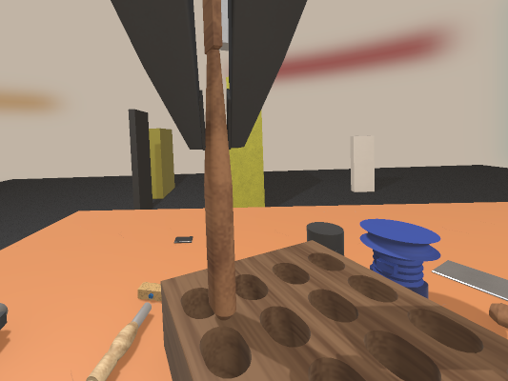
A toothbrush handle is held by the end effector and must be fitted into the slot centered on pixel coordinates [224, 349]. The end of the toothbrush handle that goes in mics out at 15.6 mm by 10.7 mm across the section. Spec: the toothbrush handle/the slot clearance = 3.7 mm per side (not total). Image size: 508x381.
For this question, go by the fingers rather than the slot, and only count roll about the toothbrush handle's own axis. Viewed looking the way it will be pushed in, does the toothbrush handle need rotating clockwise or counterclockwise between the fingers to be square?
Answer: clockwise
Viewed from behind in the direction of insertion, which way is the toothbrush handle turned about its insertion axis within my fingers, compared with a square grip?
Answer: Anticlockwise
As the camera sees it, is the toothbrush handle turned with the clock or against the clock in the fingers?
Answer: against
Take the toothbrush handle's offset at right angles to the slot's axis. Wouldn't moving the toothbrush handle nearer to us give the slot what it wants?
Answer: Yes
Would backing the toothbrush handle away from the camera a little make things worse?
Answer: Yes
